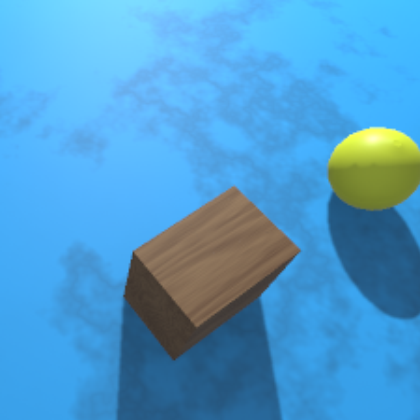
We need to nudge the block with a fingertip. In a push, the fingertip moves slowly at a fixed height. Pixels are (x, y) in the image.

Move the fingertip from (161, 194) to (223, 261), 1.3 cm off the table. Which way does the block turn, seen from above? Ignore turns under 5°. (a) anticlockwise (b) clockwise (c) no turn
b
